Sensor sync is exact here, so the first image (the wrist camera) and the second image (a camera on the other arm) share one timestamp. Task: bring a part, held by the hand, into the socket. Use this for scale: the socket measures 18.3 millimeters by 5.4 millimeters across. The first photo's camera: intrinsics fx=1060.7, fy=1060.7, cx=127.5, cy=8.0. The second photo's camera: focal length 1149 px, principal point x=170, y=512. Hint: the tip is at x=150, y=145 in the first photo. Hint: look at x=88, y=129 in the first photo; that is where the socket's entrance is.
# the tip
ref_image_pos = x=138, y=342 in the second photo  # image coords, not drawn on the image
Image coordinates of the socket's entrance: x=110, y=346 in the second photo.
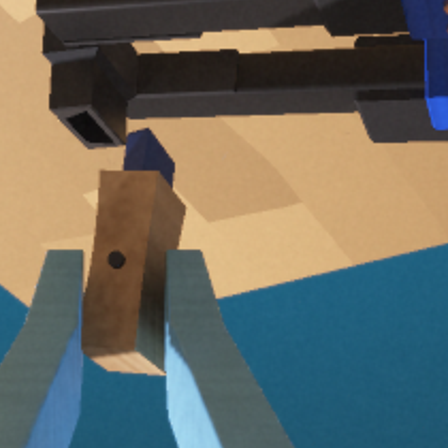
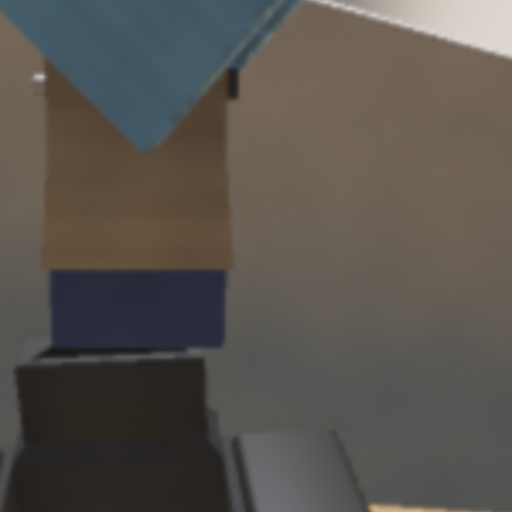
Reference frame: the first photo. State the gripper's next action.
Tilt the part's tail end 7° right, pivoting on its tip. Move the part 12.0 mm left and 8.1 mm farther from the camera. Then push it straight in.
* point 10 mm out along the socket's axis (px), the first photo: x=86, y=177
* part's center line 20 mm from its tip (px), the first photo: x=136, y=248
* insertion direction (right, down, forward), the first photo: [0.02, -0.88, 0.47]
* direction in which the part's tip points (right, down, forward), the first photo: [0.14, -0.86, 0.48]
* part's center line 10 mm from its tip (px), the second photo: x=137, y=244
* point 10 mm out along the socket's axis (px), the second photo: x=104, y=263
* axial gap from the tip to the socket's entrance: 6.1 mm
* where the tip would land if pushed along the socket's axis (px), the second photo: x=142, y=396
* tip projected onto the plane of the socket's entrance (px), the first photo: x=150, y=115
